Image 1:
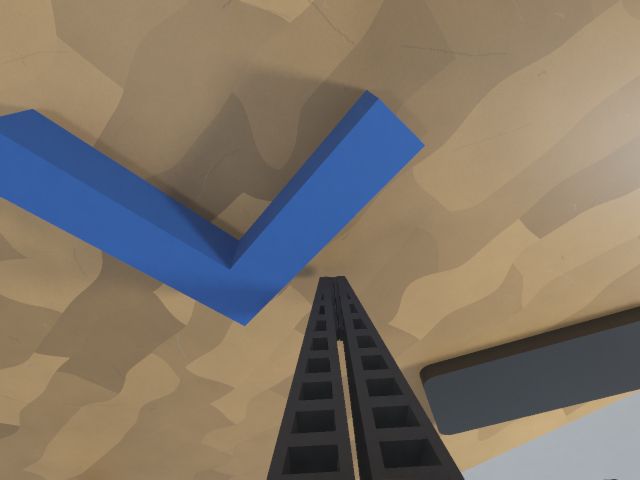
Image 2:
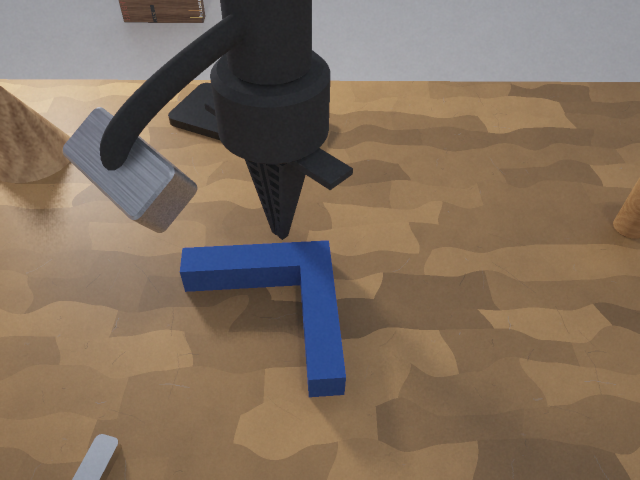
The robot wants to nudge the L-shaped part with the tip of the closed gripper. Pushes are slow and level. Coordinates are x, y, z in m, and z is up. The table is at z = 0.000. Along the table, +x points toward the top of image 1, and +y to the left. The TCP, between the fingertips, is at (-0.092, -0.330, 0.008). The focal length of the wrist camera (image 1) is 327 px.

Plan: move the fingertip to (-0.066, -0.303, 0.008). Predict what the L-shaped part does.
It slides along with almost no turn.
